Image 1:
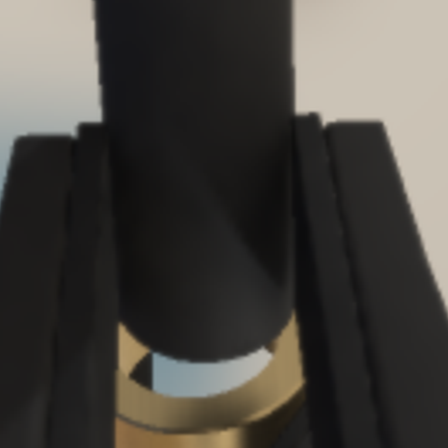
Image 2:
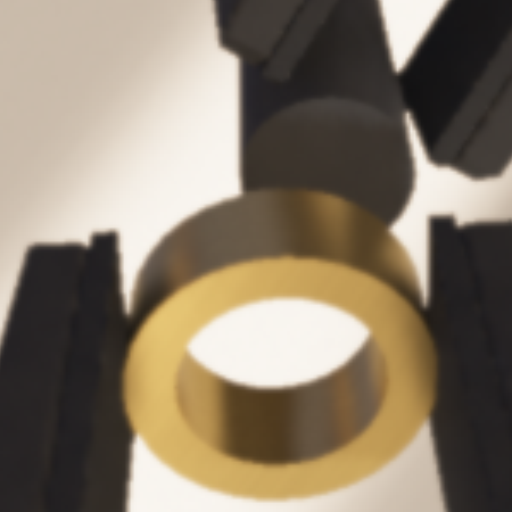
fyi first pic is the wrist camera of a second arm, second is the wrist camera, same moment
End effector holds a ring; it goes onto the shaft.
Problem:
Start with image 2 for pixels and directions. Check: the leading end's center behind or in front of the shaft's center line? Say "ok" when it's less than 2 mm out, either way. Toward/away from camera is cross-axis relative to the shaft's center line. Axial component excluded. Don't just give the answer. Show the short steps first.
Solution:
Image 2: leading end at (276, 308), shaft at (328, 177)
Image 1: leading end at (195, 328), shaft at (206, 296)
Let g be the gap along the axis, d the offset away from image 2's camera, and s the offset to the right in image 2
s ≈ -4.7 mm
In image 2 it looks 9.0 mm out along the axis: 0.51 g + 0.86 d + 0.03 s = 9.0
In image 1 it looks 2.6 mm out along the axis: 0.73 g - 0.56 d + 0.39 s = 2.6
Solving: g = 9.8 mm, d = 4.8 mm
=> Behind
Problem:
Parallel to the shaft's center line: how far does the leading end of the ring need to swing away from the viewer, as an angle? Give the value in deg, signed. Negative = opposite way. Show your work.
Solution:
Leading end at (276, 308)
10 mm back along its center line: (283, 403)
If it were straight, that would be at (279, 396)
The difference has a component of 8.2 px away from the viewer
At about 12.02 px/mm, that's 8.2 / 12.02 = 0.7 mm
Its tail end leans asin(0.7 / 10) = 4° that way, so its leading end points toward the viewer
=> +4
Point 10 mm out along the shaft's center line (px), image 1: (210, 390)
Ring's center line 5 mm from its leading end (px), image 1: (201, 369)
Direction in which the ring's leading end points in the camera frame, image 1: [-0.09, -0.86, -0.50]
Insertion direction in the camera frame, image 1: [-0.04, -0.88, -0.46]
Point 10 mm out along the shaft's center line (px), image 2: (335, 249)
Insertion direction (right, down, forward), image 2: [-0.04, -0.39, 0.92]
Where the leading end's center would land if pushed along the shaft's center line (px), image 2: (272, 235)
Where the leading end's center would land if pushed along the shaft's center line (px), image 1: (191, 239)
